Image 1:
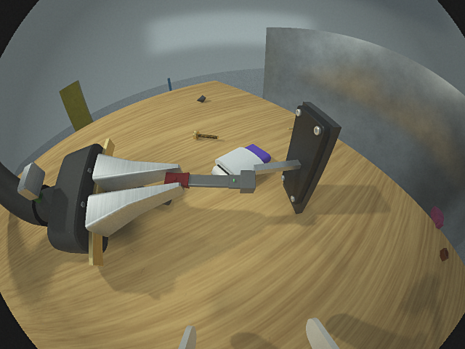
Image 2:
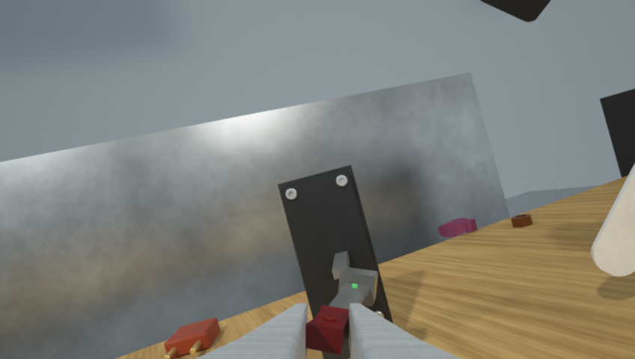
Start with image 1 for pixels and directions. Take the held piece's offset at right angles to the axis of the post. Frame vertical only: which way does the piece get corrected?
Toward the top
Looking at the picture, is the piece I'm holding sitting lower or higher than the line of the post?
lower
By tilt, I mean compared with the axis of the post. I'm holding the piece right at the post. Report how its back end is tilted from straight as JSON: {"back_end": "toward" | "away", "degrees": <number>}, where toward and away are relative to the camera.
{"back_end": "away", "degrees": 4}
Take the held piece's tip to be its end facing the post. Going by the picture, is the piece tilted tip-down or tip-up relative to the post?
tip-down
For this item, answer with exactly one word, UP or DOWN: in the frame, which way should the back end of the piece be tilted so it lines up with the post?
DOWN
